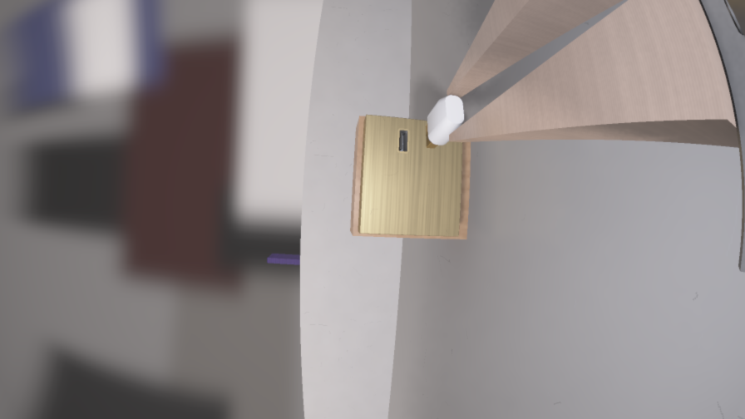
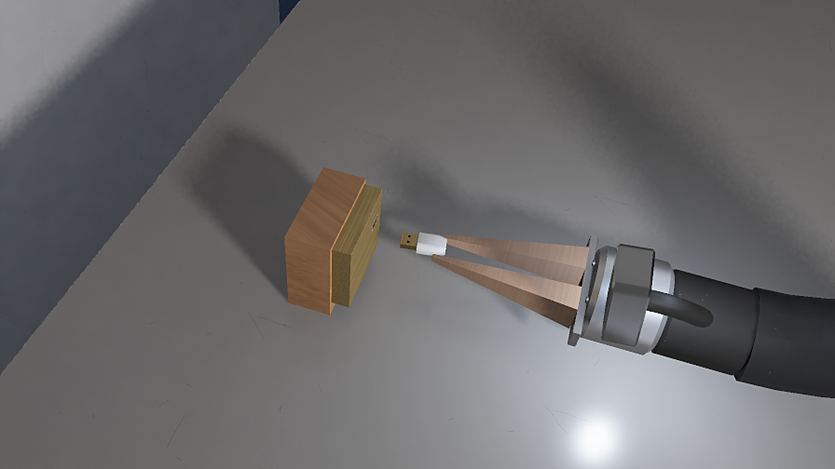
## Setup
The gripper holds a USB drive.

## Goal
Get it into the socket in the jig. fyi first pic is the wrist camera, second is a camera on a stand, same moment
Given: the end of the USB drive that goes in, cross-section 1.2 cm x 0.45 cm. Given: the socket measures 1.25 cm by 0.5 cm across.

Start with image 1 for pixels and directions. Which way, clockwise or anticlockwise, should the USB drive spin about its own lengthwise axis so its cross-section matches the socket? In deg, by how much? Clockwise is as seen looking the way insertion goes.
Clockwise, 1 degree
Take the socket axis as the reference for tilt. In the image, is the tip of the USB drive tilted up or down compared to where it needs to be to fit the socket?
down
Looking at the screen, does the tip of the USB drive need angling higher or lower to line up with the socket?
Higher
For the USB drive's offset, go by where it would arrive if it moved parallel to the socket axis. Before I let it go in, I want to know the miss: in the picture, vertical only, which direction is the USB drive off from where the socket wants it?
Down
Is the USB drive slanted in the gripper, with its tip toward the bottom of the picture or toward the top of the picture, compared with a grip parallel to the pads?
Down
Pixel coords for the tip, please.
[430, 137]
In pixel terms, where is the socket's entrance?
[403, 140]
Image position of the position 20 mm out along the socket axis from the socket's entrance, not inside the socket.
[412, 132]
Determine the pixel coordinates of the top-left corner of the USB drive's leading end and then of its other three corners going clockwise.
[425, 126], [433, 127], [434, 148], [426, 148]
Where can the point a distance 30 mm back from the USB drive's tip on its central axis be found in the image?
[451, 112]
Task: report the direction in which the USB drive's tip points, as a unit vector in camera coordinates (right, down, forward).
[-0.14, 0.13, 0.98]
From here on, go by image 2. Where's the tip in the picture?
[401, 239]
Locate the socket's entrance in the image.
[375, 222]
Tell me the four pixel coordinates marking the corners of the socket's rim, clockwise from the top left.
[377, 214], [377, 219], [372, 230], [372, 226]
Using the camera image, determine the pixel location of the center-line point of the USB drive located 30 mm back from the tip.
[441, 246]
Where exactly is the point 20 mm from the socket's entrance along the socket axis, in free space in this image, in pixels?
[400, 229]
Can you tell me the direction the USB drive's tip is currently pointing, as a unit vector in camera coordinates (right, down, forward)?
[-0.99, -0.16, 0.02]
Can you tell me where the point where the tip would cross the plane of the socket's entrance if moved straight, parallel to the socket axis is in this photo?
[373, 232]
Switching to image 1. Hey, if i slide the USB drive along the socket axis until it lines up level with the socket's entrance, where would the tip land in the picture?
[418, 144]
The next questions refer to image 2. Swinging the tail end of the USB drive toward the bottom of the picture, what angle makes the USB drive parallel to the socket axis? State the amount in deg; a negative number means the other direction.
+6
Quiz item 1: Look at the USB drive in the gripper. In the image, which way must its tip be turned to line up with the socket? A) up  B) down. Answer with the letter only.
A
